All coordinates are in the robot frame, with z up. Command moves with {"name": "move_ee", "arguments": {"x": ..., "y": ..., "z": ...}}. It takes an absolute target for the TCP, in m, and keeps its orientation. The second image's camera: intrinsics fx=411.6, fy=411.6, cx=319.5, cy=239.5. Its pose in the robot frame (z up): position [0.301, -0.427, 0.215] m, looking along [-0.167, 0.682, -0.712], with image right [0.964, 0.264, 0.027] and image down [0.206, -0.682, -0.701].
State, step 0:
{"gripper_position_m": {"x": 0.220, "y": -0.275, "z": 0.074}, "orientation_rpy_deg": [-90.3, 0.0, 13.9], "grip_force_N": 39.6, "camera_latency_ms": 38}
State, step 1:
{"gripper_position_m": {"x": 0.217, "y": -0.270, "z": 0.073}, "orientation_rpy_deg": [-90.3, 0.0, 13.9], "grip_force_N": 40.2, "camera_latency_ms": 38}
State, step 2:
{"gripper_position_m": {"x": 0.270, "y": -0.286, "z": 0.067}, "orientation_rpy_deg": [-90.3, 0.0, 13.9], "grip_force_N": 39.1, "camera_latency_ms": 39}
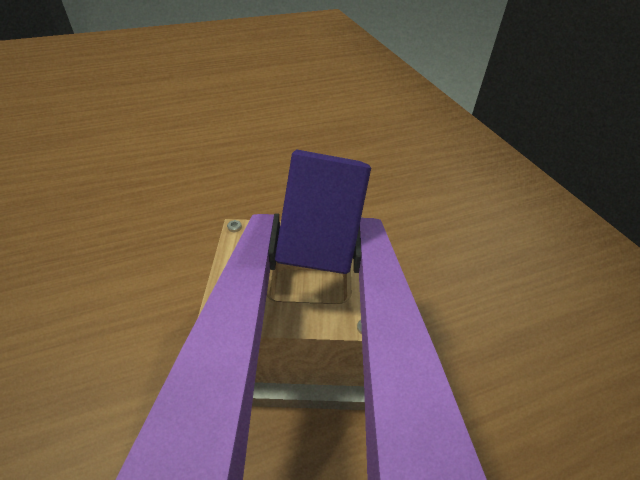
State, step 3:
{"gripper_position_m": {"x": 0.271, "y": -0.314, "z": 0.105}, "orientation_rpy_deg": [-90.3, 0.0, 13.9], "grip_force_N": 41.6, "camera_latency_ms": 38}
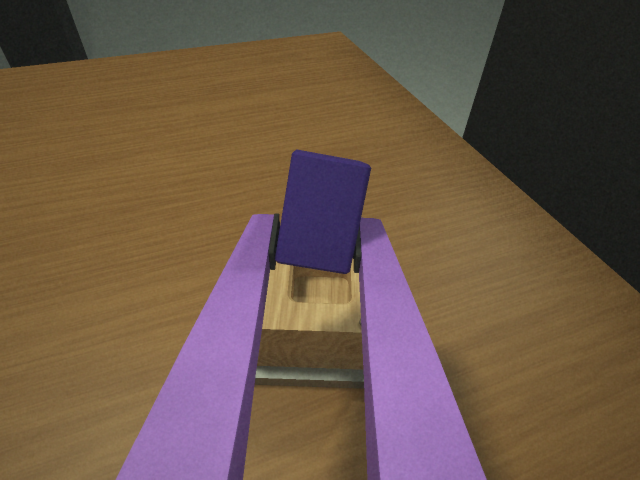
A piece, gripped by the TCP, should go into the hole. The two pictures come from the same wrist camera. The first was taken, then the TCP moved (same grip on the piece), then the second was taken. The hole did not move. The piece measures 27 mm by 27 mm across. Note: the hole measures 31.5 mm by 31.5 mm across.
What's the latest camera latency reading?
38 ms
